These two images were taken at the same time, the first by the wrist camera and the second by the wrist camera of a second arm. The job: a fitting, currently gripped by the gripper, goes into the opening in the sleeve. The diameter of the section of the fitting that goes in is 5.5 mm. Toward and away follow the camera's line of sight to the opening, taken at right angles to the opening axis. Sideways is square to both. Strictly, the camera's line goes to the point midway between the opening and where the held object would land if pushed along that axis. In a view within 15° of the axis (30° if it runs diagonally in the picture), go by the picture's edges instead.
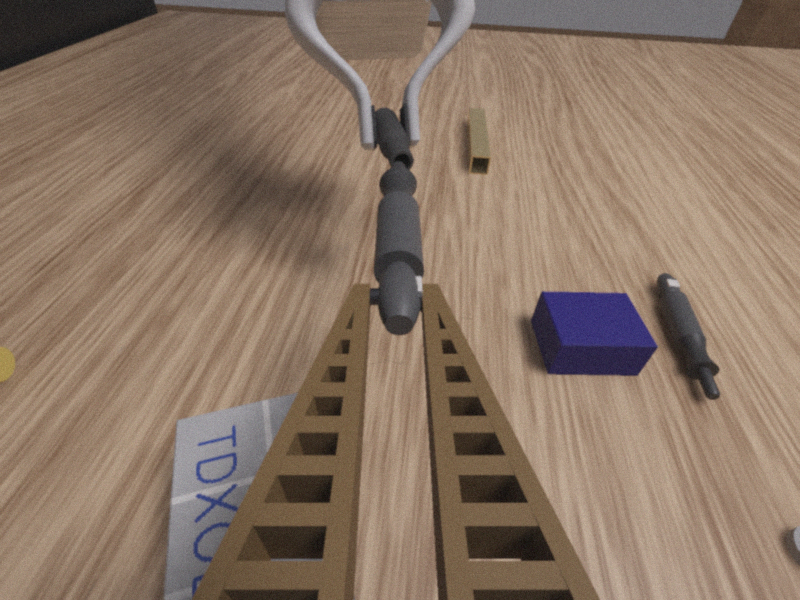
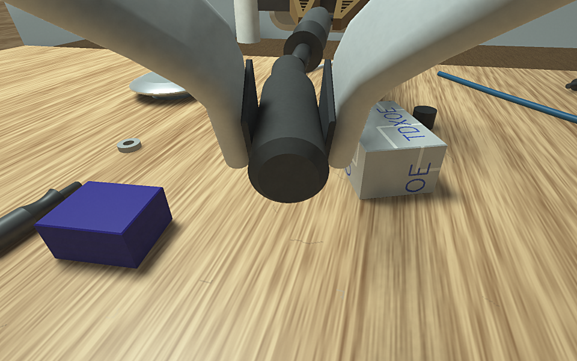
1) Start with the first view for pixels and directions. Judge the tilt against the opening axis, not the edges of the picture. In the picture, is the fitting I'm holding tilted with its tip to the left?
No

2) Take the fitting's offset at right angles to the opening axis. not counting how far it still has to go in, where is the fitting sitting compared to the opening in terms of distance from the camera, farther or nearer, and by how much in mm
nearer, 1 mm

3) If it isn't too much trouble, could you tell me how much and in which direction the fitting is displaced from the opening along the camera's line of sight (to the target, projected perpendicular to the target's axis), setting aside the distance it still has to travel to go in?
1 mm toward the camera

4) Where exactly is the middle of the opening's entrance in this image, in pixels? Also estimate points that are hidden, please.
[402, 162]

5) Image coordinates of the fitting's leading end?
[397, 167]

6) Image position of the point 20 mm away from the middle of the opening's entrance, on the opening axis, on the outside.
[412, 186]

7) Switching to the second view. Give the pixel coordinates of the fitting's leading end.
[296, 66]

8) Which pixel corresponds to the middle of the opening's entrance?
[288, 71]

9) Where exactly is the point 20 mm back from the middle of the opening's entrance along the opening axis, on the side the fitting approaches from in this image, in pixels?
[288, 51]

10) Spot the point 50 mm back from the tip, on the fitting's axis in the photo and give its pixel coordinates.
[314, 28]

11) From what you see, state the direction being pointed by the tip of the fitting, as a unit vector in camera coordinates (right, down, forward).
[-0.16, 0.60, -0.79]

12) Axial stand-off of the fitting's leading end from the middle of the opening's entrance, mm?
5 mm

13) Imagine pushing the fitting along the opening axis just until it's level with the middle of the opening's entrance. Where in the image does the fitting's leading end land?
[297, 71]

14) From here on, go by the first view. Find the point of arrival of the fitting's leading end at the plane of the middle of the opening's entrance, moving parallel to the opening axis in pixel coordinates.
[395, 162]

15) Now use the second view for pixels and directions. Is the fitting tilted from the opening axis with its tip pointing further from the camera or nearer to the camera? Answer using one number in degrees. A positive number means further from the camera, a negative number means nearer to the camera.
-1
